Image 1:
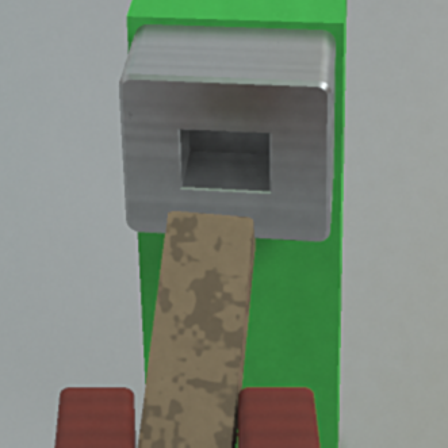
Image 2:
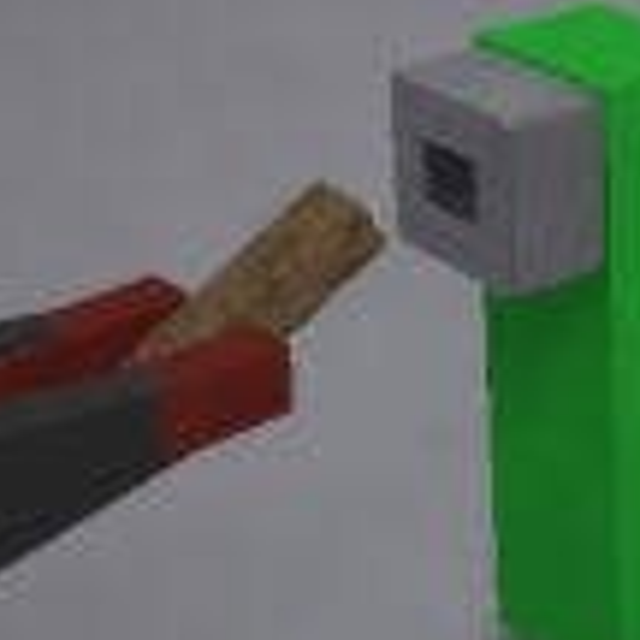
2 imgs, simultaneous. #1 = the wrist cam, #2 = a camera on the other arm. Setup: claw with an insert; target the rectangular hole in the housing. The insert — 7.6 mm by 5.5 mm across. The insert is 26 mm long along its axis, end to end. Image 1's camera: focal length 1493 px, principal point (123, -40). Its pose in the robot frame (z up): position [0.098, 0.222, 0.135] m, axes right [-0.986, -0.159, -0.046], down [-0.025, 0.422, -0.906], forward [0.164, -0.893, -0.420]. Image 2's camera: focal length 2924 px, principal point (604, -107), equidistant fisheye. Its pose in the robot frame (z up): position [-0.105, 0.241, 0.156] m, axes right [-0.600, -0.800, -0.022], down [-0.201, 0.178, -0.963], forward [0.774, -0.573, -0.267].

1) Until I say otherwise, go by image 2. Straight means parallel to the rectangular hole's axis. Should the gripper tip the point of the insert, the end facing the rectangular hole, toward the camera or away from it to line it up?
Away from it
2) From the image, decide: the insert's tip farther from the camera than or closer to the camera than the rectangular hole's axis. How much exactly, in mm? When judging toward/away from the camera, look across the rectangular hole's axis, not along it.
0.1 mm farther
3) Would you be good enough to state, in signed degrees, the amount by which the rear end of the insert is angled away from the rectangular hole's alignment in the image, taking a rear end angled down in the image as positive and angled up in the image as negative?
+27°
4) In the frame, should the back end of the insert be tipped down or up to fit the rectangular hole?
up
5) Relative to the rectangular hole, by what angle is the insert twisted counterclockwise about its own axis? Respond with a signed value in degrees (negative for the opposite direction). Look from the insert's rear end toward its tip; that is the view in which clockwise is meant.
-1
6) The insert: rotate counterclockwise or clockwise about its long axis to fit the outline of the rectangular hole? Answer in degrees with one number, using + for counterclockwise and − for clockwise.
1
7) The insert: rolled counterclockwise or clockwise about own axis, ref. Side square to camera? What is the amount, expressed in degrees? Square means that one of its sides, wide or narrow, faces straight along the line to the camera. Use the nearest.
Can't tell exactly from this view: probably between 56° clockwise and 22° clockwise. I'd look again from closer, or from another side.
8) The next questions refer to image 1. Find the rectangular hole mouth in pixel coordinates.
(225, 161)
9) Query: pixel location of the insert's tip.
(212, 225)
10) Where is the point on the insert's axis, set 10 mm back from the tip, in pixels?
(200, 331)
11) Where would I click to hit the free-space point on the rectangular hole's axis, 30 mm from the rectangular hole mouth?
(187, 367)
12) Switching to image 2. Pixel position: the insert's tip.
(355, 209)
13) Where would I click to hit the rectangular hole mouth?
(449, 183)
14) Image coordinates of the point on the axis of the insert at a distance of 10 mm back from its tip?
(277, 282)
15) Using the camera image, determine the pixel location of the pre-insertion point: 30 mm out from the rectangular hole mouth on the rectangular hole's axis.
(171, 259)
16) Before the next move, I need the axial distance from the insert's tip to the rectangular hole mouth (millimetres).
10.5
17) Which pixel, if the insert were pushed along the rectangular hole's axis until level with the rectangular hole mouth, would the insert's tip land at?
(448, 183)
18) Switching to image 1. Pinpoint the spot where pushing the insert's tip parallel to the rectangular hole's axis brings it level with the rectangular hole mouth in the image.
(224, 162)
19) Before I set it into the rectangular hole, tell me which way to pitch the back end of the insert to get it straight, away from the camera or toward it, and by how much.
Toward the camera by 31°
